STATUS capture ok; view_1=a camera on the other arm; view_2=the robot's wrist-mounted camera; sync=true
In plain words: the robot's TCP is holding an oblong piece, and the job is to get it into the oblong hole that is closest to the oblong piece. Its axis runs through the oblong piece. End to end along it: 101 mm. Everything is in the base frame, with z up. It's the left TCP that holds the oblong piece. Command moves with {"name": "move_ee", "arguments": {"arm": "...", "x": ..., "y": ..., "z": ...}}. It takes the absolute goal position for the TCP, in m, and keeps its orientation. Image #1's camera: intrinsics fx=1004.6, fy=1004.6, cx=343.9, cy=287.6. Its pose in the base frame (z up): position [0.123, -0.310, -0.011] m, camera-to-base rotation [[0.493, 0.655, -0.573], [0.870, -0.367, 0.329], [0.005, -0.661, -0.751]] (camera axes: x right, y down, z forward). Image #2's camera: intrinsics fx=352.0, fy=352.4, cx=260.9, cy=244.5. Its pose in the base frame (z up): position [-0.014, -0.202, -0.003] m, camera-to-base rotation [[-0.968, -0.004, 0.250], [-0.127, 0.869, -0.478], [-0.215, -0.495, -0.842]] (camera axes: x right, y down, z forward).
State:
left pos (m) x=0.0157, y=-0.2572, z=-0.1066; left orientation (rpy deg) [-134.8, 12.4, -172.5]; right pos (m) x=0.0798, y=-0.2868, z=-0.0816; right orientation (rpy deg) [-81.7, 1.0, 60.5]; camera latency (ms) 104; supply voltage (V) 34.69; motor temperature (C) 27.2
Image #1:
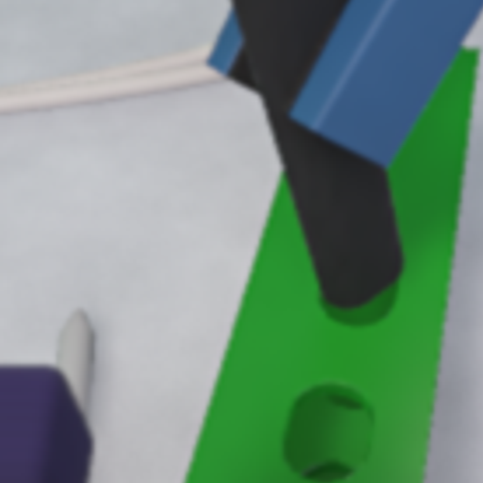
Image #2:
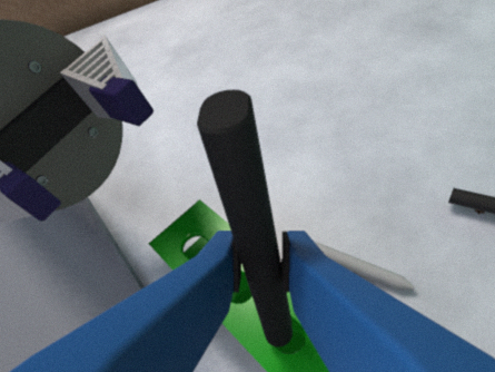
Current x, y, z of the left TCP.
x=0.0157, y=-0.2572, z=-0.1066
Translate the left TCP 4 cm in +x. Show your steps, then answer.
Now at x=0.0157, y=-0.2572, z=-0.1066
Move by x=0.0400, y=0.0000, z=0.0000
x: 0.0157 + 0.0400 = 0.0557
y: -0.2572 + 0.0000 = -0.2572
z: -0.1066 + 0.0000 = -0.1066
Answer: {"name": "move_ee", "arguments": {"arm": "left", "x": 0.0557, "y": -0.2572, "z": -0.1066}}
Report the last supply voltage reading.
34.69 V
